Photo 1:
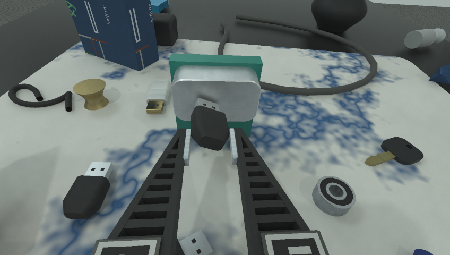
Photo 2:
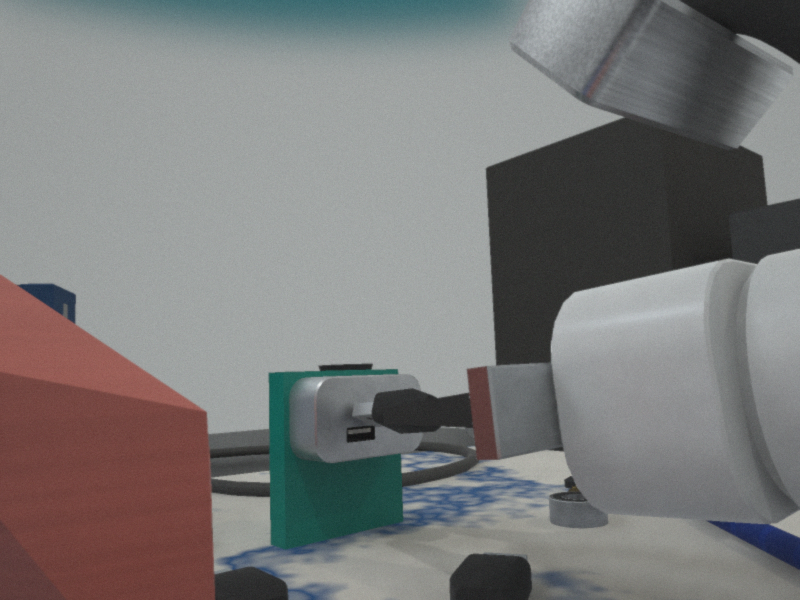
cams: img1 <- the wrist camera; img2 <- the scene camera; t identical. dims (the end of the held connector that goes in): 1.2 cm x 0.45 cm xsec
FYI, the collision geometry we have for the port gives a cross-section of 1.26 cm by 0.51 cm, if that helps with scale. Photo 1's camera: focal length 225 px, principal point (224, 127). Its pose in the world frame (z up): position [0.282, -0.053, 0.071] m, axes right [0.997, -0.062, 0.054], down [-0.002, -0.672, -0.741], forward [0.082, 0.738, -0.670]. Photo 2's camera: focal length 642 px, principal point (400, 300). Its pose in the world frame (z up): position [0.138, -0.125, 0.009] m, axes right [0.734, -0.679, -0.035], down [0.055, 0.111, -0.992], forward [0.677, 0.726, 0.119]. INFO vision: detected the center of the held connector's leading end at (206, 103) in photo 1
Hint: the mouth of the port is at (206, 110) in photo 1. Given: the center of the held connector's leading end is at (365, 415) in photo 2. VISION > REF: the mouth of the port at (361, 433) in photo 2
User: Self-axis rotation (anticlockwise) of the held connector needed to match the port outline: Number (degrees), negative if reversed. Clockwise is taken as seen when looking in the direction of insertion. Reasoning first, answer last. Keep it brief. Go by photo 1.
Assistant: Across its tip, its midline runs from (196, 100) to (216, 107)
Matched to the port, that would run from (196, 104) to (217, 103)
So it's rolled about 22° clockwise
=> 22
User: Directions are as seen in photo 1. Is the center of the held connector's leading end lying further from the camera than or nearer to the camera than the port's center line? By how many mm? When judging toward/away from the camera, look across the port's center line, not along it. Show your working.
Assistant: Photo 1: tip at (206, 103), port at (206, 110)
Photo 2: tip at (365, 415), port at (361, 433)
Let g be the gap along the axis, d the offset away from photo 1's camera, and s the offset to the right in photo 1
s ≈ 0.3 mm
In photo 1 it looks -3.6 mm out along the axis: 0.61 g + 0.79 d = -3.6
In photo 2 it looks -6.2 mm across the axis (down is positive): 0.99 d - 0.11 s = -6.2
Solving: g = 2.2 mm, d = -6.2 mm
=> nearer, 6.2 mm
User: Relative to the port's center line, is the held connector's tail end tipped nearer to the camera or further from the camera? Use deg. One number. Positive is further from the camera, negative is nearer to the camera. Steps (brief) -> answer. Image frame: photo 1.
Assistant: If it were straight, the held connector would be seen about 36° from end-on
It's seen about 32° from end-on
Its tail end leans 36 - 32 = 4° nearer to the camera, so its tip points further from the camera
=> -4
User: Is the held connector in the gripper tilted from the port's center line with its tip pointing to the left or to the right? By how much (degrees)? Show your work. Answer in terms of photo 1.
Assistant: Tip at (206, 103)
30 mm back along its center line: (211, 139)
If it were straight, that would be at (206, 143)
The difference has a component of 5.1 px to the right
At about 2.21 px/mm, that's 5.1 / 2.21 = 2.3 mm
Its tail end leans asin(2.3 / 30) = 4° that way, so its tip points to the left
=> left, 4 degrees
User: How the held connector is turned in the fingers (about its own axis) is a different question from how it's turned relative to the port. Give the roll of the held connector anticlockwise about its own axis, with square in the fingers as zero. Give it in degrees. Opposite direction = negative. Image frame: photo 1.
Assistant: -23
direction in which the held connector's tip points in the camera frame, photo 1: [-0.13, -0.61, 0.78]
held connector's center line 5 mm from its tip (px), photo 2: (375, 414)
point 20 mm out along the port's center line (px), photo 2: (399, 436)
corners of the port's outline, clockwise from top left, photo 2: (346, 427), (374, 424), (375, 439), (346, 443)
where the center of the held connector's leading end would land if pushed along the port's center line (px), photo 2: (361, 415)
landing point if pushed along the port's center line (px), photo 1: (207, 101)
